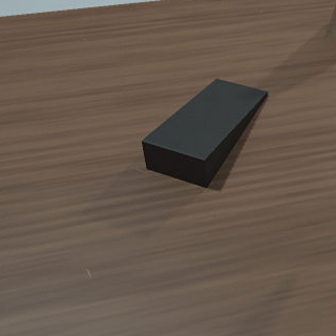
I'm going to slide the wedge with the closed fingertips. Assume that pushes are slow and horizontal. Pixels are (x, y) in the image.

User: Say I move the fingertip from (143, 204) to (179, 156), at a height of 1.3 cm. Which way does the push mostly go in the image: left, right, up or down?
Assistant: up

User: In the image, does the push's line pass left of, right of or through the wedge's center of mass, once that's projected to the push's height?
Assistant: Through it

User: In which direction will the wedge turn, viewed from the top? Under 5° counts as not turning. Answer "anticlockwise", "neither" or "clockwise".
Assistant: neither
